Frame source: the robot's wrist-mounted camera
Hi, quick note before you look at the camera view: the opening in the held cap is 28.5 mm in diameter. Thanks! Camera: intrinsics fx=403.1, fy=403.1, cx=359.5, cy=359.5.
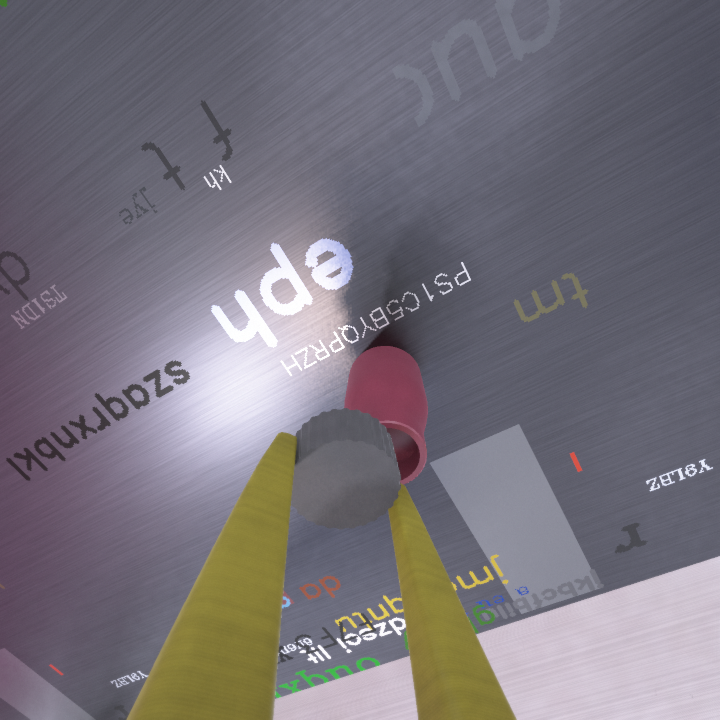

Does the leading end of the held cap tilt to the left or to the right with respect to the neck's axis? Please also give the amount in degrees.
7° left
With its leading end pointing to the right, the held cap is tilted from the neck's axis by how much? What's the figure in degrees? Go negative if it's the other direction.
-7
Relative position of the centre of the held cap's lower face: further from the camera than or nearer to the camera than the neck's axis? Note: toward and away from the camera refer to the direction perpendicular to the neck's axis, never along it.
Nearer
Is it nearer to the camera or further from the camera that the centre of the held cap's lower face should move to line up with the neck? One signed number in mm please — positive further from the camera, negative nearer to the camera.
4.2
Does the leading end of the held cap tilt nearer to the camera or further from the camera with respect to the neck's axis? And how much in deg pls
3° nearer
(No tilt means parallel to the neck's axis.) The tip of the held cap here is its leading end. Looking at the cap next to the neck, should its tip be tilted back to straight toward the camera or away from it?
Its tip should be tilted back away from the camera.
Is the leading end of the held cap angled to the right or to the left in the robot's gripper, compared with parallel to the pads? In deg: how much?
0°
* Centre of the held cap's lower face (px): (342, 451)
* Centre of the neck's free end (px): (387, 456)
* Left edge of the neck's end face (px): (348, 453)
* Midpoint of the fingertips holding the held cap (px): (342, 463)
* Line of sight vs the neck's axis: 35°
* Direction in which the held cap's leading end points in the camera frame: [-0.07, -0.41, 0.91]
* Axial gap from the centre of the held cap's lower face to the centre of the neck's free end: 5.1 mm
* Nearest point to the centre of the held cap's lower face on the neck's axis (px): (387, 465)
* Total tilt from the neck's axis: 7°
